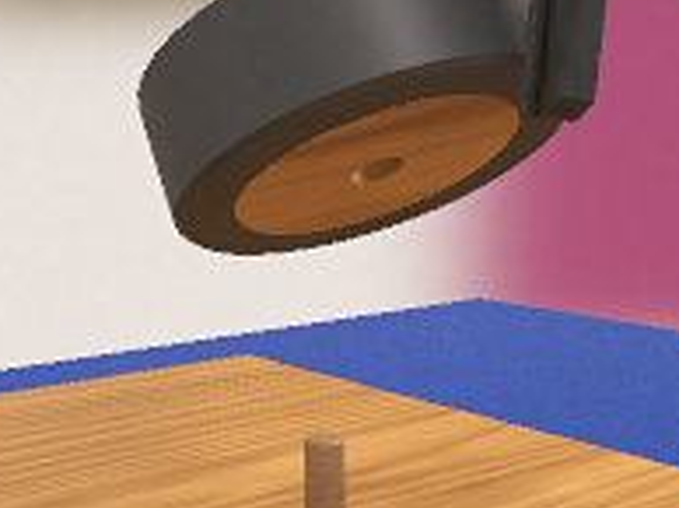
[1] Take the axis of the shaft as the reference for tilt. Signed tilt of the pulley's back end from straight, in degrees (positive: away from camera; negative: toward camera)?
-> +24°
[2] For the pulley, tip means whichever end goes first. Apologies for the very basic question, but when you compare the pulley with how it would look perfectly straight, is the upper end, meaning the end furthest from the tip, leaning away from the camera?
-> Yes
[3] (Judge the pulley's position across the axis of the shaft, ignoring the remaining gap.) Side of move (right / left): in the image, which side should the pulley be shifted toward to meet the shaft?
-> Left
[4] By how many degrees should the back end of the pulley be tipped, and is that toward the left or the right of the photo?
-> 18°, toward the right.
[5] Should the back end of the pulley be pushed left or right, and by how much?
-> Right, 18°
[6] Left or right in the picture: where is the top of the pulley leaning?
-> Left
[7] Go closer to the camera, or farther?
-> Farther.
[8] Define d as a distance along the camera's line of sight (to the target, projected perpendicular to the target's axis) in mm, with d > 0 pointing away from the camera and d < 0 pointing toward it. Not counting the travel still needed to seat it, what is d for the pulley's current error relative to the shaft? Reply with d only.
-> -5.2
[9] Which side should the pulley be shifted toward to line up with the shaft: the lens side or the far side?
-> the far side
